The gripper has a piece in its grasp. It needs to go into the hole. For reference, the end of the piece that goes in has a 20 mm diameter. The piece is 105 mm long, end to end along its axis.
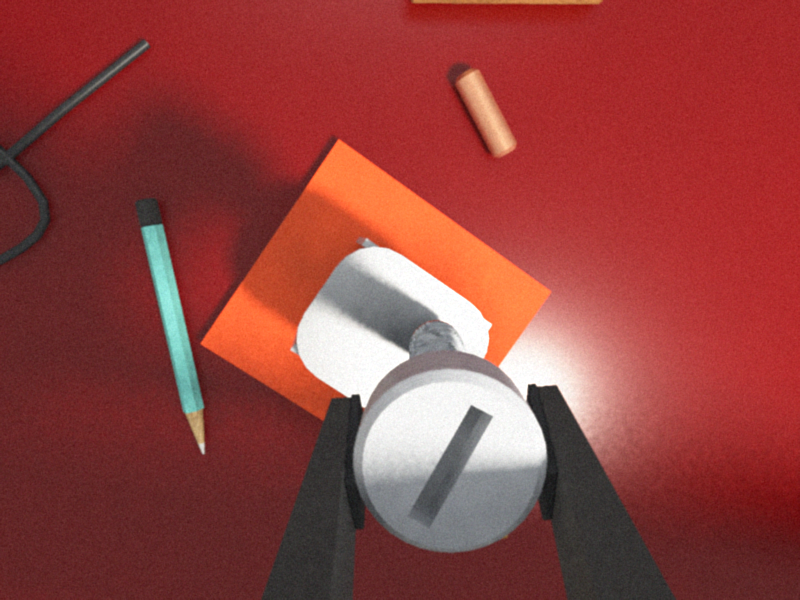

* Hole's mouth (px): [436, 346]
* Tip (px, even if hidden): [436, 346]
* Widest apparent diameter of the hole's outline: 53 px
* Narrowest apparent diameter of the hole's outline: 52 px
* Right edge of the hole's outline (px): [462, 345]
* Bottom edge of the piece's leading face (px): [436, 370]
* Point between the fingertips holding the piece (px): [444, 412]
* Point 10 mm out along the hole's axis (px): [440, 351]
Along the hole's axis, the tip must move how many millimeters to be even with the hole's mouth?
Unclear when looking along the axis: probably 0 to 13 mm. A look from the side would settle it.
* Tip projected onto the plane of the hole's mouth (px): [432, 341]
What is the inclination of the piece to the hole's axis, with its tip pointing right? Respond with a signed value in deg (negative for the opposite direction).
9
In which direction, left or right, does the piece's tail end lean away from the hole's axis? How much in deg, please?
9° left
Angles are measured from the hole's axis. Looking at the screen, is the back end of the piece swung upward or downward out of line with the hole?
downward
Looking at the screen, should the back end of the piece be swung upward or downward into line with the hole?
upward
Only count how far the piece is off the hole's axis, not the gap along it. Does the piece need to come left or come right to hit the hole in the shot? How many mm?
Right, 1.5 mm
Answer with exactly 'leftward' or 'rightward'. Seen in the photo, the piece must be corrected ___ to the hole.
rightward
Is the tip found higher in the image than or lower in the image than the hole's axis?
Higher
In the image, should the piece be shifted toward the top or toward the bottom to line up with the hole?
Toward the bottom
